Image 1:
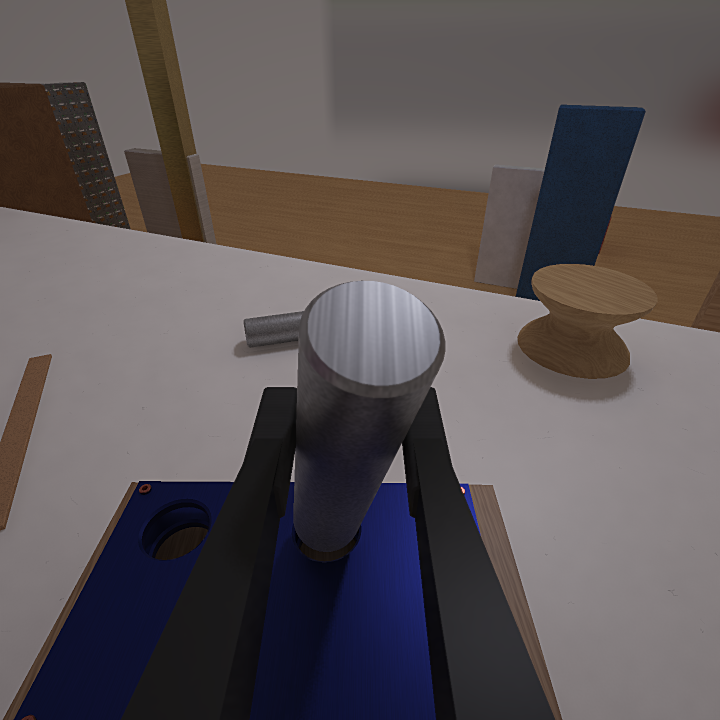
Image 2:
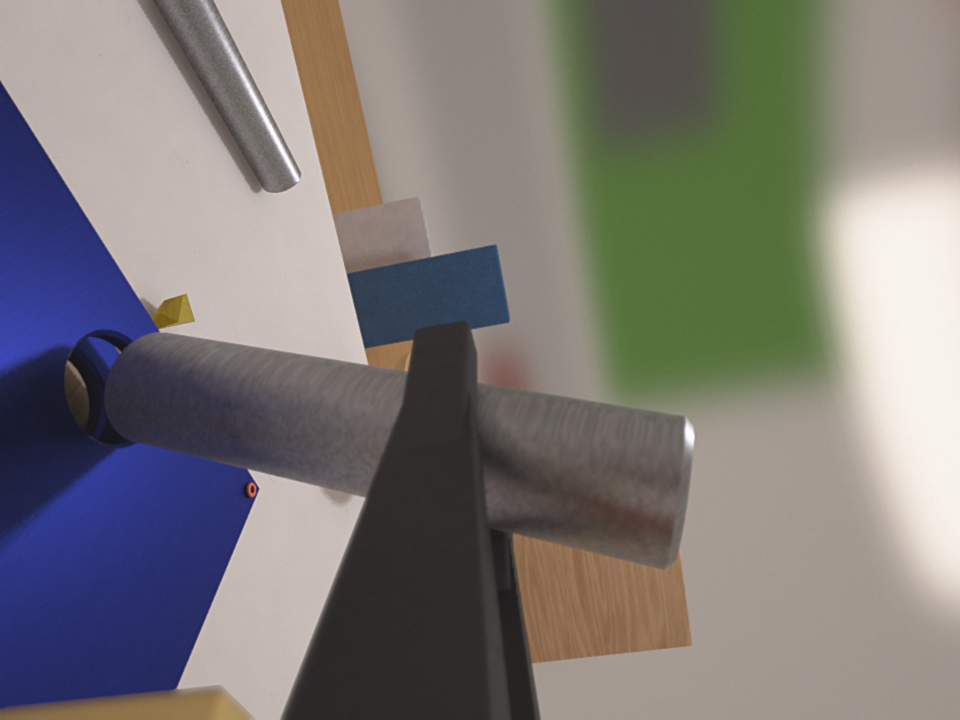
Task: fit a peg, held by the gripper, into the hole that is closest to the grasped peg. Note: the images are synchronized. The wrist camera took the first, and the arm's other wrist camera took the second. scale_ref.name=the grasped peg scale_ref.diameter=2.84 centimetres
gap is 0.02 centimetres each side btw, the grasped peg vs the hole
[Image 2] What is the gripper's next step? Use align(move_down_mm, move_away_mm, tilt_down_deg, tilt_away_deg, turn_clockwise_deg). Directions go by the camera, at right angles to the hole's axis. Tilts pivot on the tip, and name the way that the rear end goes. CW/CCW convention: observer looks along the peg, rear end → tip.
align(-1.2, 0.9, -17, 13, 0)

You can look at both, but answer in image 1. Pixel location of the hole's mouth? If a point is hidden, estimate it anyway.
(326, 529)

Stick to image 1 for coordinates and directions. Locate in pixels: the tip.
(326, 517)

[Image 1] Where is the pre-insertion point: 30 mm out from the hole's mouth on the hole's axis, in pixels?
(323, 485)

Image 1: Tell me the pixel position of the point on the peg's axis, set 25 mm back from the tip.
(331, 499)

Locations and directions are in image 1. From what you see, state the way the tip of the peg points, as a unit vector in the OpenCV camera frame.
[-0.13, 0.57, 0.81]

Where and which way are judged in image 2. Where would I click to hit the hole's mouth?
(116, 388)

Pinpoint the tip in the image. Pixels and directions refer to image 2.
(152, 386)

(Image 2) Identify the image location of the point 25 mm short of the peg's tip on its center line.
(232, 402)

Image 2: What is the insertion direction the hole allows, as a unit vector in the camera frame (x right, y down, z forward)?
[-0.98, 0.17, 0.11]

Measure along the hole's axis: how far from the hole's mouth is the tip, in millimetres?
10.7 mm

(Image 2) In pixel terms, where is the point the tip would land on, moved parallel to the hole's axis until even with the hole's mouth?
(114, 393)

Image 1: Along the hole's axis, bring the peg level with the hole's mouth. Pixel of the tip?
(327, 531)

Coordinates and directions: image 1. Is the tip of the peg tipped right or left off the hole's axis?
left

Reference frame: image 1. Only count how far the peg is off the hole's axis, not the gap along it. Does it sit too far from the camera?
No.
